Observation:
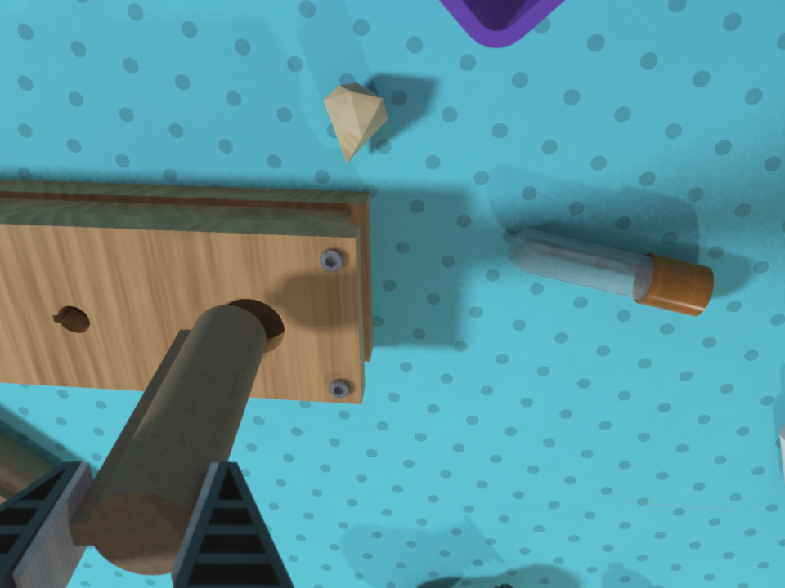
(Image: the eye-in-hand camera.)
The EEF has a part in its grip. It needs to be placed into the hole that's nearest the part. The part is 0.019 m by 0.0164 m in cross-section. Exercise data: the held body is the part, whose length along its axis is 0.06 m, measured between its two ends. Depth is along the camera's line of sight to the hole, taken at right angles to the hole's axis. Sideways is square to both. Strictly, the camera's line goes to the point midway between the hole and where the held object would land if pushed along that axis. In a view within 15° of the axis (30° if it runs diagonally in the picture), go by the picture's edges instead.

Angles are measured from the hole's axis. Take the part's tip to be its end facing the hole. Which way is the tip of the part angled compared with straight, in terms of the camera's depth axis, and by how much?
Away from the camera, 8°
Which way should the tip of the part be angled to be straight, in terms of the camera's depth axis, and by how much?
Toward the camera, 8°
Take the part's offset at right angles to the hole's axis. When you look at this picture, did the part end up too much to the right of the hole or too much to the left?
left
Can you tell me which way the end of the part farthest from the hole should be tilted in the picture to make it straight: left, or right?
Left
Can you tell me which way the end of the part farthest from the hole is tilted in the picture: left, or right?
Right
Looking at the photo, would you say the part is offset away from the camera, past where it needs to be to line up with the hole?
No
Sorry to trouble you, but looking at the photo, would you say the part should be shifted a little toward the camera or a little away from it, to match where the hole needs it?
away
